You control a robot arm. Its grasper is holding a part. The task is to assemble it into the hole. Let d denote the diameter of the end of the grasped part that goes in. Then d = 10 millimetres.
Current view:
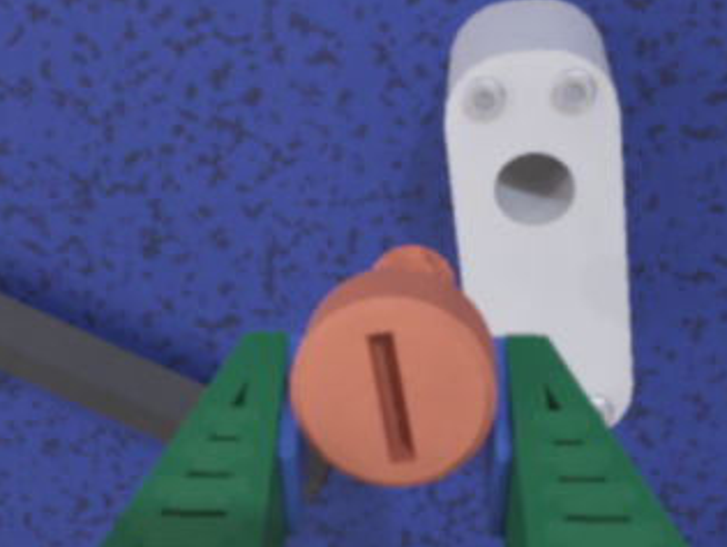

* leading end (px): (412, 284)
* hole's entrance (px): (534, 189)
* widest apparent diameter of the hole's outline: 82 px
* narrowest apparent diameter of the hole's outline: 73 px
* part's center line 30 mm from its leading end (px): (393, 389)
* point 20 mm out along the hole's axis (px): (539, 259)
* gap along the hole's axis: 26.2 mm
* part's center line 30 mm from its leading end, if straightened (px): (393, 439)
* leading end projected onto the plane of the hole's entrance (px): (423, 190)
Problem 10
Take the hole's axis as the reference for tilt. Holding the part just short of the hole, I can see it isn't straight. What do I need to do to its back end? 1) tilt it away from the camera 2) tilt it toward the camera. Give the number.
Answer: 1
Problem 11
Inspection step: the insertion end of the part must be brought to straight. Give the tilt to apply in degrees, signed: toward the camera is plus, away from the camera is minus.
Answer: 10°
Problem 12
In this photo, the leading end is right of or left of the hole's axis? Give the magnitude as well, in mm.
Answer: left, 14.9 mm
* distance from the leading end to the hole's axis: 14.9 mm
